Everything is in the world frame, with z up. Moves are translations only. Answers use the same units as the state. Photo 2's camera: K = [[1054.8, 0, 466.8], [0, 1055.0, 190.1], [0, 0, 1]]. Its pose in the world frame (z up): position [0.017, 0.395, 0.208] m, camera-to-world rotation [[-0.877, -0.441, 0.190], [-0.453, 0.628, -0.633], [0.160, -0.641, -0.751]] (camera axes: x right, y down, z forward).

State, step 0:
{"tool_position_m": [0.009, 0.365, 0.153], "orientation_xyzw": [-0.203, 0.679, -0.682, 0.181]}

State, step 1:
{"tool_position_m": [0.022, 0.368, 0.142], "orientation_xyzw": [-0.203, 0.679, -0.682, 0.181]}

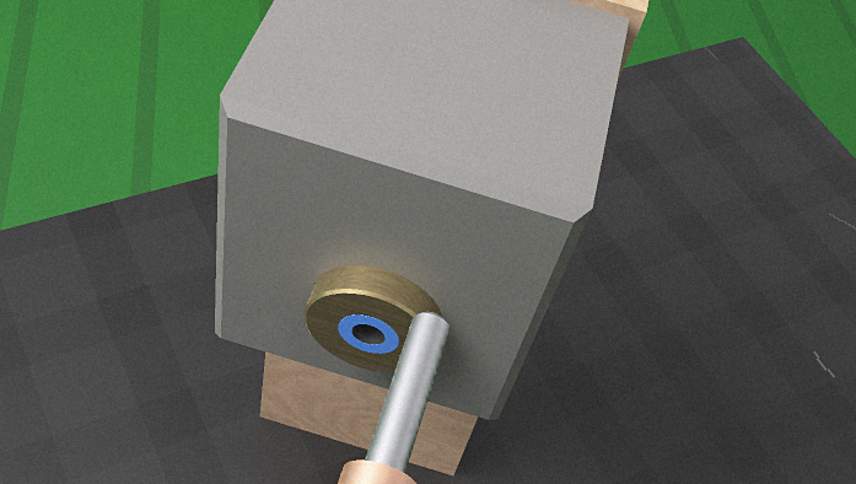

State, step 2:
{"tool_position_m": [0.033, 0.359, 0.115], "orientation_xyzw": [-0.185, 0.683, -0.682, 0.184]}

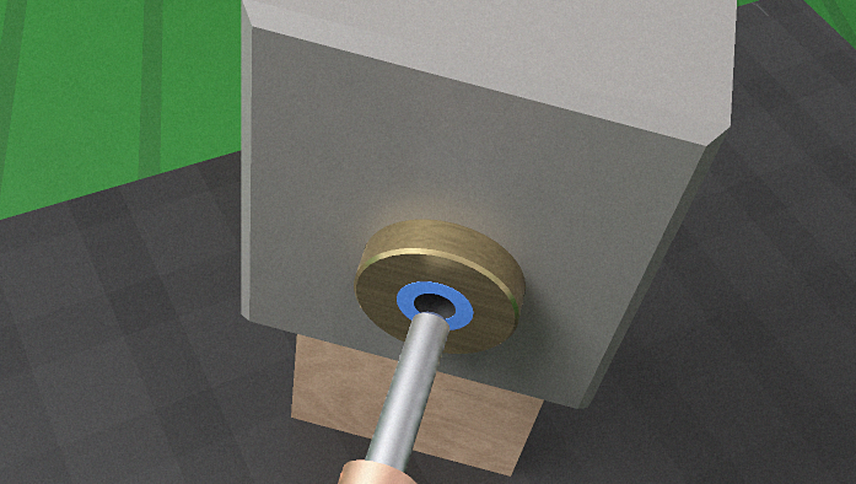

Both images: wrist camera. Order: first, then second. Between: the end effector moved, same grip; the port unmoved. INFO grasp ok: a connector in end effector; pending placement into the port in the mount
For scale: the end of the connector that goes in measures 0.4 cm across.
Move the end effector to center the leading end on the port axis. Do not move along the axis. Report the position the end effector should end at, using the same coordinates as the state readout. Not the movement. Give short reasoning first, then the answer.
Now at [0.033, 0.359, 0.115]
Move by [0.000, 0.000, -0.002]
x: 0.033 + 0.000 = 0.033
y: 0.359 + 0.000 = 0.359
z: 0.115 - 0.002 = 0.113
=> [0.033, 0.359, 0.113]
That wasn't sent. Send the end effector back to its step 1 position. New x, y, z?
[0.022, 0.368, 0.142]
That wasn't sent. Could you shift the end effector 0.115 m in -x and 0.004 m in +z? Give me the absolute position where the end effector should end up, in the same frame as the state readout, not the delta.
[-0.082, 0.359, 0.119]
